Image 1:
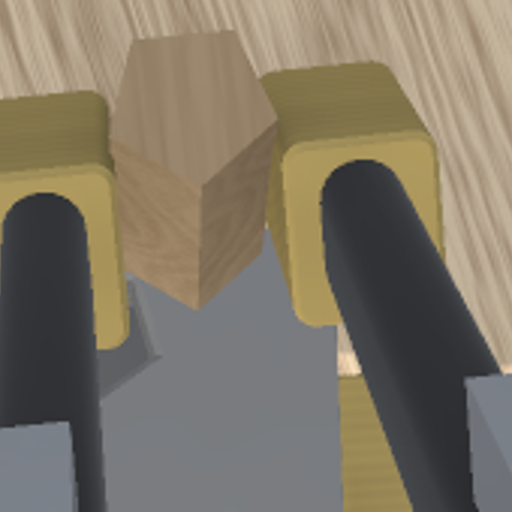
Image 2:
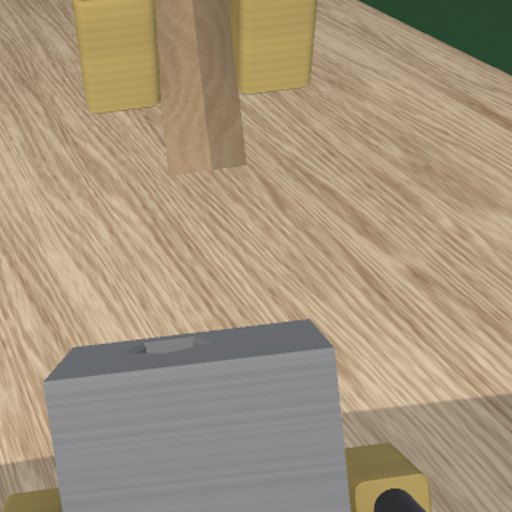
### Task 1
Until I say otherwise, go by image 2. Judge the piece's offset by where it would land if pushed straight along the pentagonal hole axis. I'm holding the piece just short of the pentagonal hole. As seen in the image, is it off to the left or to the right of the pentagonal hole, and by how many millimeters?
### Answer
To the right, 9.5 mm
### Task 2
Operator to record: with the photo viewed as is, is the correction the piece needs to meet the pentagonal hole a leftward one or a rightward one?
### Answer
Leftward
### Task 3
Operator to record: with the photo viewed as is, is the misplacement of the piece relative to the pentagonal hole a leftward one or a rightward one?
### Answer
Rightward
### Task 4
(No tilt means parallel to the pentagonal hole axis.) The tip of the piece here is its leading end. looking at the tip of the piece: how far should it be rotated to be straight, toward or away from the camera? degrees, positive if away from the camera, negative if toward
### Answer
-2°
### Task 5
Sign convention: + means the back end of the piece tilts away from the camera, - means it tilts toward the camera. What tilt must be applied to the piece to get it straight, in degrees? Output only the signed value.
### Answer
+2
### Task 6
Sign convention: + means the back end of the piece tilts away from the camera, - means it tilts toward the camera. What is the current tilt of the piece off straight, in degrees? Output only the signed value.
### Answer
-2
